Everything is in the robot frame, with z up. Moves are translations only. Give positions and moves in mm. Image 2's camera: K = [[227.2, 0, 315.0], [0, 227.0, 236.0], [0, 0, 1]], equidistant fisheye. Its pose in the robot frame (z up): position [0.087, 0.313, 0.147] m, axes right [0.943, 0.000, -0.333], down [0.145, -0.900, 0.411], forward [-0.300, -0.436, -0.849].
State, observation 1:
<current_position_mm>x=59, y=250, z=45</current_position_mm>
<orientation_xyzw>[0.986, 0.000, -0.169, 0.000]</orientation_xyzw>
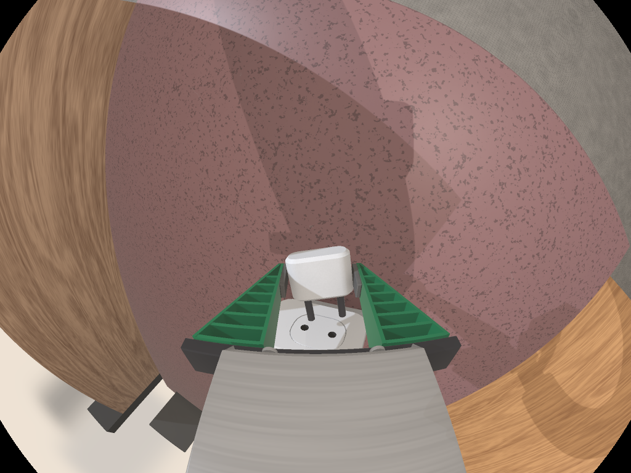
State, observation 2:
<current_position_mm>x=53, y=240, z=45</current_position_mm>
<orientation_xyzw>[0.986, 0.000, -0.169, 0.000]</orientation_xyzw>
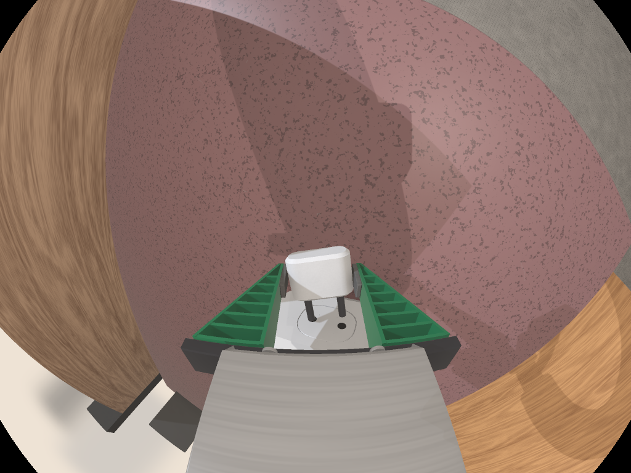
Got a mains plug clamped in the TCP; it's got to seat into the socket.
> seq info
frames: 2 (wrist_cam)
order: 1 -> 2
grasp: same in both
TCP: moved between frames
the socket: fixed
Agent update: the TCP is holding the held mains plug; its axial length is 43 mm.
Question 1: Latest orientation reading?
[0.986, 0.000, -0.169, 0.000]
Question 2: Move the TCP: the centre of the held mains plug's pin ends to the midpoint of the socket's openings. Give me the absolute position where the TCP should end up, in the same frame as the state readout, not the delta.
x=53, y=236, z=45
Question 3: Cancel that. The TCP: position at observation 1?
x=59, y=250, z=45
